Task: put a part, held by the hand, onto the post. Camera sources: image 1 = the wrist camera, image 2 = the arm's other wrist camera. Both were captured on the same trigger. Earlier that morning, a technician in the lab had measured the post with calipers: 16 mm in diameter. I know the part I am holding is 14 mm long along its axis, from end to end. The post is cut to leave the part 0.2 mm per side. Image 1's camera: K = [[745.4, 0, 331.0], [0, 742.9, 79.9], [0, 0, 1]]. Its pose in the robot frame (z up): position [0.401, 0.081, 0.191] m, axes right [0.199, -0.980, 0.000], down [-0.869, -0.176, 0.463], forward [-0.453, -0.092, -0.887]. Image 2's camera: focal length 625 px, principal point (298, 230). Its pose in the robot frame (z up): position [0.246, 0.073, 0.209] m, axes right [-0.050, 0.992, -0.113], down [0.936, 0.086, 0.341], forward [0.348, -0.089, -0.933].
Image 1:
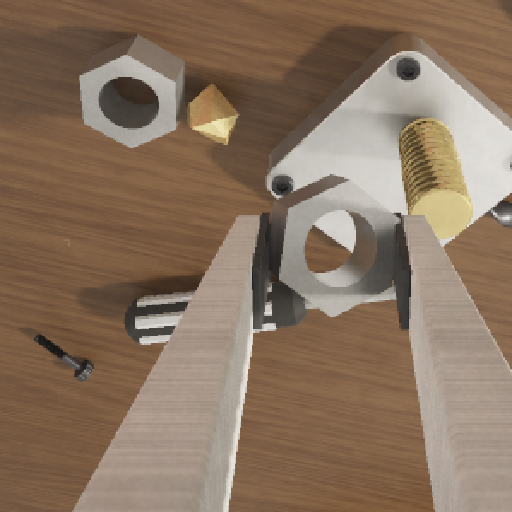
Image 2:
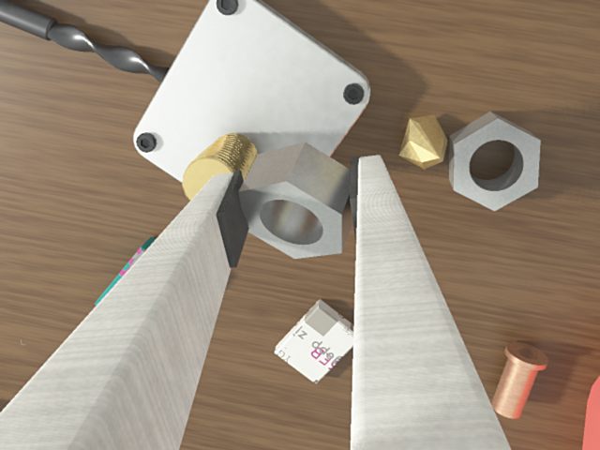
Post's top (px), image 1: (440, 215)
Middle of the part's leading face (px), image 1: (322, 237)
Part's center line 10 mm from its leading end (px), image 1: (335, 245)
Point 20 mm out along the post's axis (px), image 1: (452, 272)
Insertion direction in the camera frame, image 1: [0.00, -0.46, 0.89]
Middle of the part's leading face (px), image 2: (308, 183)
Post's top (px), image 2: (209, 184)
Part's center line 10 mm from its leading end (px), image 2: (295, 212)
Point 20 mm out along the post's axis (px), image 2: (189, 206)
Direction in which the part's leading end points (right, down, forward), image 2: [0.32, -0.75, 0.58]
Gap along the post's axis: 8.8 mm
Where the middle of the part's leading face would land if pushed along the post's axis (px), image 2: (311, 174)
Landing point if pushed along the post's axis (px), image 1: (323, 213)
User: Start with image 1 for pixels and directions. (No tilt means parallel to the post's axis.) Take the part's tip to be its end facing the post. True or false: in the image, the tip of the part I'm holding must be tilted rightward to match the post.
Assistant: True
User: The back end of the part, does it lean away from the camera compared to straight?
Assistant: No
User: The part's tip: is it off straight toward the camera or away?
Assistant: Away, by 27°.
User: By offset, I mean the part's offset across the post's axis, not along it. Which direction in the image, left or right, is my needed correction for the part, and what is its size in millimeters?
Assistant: Right, 28.3 mm
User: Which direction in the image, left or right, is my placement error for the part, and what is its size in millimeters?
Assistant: Left, 28.3 mm
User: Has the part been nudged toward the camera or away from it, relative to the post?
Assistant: Toward it
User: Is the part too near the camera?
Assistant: Yes
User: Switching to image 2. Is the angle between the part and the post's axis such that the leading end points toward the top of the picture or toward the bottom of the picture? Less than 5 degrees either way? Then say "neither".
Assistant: Up
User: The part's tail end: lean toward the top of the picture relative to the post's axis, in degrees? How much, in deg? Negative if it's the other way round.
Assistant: -30
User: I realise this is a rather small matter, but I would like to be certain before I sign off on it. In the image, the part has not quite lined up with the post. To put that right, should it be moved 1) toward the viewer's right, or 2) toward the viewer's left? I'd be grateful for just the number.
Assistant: 2
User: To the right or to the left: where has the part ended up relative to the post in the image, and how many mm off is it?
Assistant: To the right, 28.3 mm
